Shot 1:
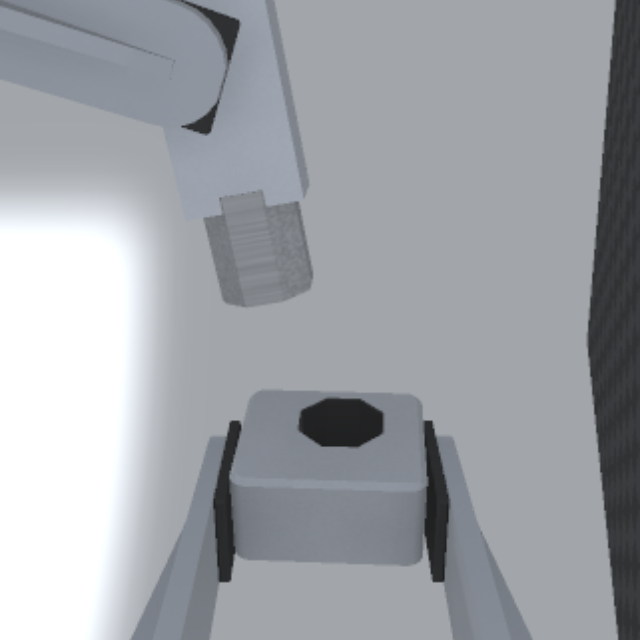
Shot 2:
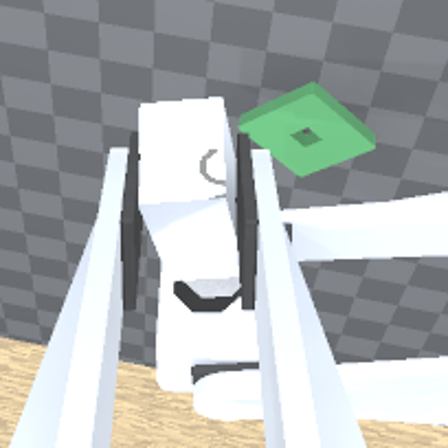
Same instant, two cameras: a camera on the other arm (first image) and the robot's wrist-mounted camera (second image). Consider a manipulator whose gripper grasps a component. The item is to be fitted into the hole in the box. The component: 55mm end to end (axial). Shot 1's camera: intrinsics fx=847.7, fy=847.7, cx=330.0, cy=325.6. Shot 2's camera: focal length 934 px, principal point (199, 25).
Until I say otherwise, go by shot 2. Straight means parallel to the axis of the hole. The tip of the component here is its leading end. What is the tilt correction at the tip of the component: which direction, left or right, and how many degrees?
Left, 8°
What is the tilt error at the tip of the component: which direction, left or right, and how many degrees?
Right, 8°
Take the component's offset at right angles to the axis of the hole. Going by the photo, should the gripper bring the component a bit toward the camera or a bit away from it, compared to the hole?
A bit away from the camera, 13.8 mm.
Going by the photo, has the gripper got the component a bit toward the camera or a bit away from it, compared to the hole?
A bit toward the camera, 13.8 mm.
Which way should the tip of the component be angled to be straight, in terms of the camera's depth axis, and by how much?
Toward the camera, 11°
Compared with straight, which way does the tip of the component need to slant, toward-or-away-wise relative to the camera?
Toward the camera
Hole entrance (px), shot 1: (341, 421)
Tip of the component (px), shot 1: (269, 291)
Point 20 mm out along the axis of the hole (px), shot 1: (341, 338)
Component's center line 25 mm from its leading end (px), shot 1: (241, 162)
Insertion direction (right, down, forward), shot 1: [0.00, 0.88, 0.47]
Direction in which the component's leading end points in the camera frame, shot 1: [0.18, 0.93, 0.32]
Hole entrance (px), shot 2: (207, 282)
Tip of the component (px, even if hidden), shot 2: (216, 262)
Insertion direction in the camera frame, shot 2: [-0.01, 0.73, 0.68]
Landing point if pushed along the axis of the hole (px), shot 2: (213, 330)
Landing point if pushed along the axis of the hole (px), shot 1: (275, 424)
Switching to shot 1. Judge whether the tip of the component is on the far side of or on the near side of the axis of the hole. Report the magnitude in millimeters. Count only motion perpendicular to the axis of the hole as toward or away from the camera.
0.7 mm to the near side
